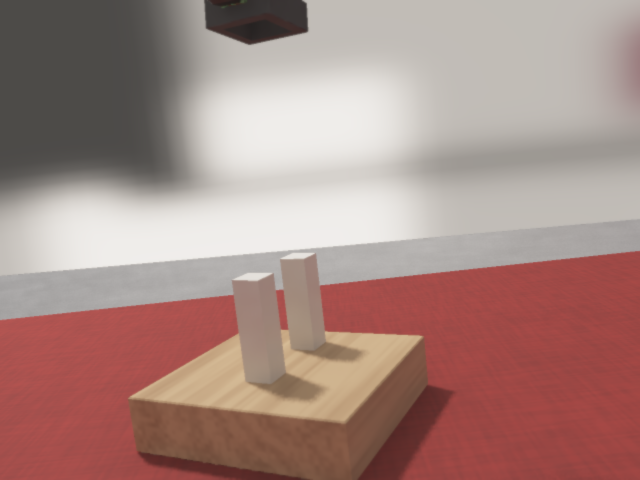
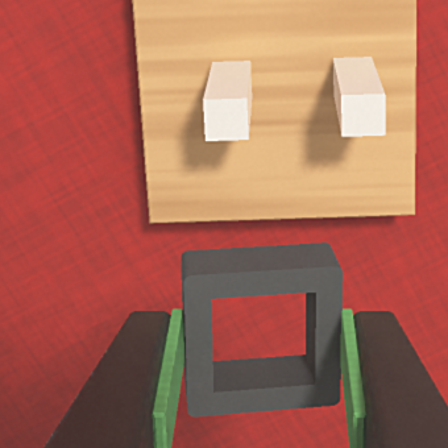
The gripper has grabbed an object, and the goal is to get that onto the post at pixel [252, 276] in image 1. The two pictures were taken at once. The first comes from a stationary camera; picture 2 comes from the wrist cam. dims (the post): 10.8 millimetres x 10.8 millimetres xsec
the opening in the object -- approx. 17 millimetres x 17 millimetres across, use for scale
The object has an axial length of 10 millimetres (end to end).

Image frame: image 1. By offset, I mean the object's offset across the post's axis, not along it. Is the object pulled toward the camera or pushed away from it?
pushed

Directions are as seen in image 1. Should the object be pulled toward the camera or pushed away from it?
pulled

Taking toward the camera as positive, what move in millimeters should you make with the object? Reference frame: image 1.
2.8 mm

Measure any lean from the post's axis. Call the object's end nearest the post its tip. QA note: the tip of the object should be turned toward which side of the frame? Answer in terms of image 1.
Right

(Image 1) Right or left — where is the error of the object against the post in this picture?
Right

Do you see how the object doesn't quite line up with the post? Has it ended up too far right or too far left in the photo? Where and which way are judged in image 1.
It's ended up too far right.

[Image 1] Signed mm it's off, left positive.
-12.4 mm

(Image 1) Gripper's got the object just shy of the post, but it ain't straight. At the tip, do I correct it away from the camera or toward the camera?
Away

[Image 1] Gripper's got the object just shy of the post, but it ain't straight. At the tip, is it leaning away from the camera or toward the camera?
Toward

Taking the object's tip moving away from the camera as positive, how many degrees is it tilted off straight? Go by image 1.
-7°
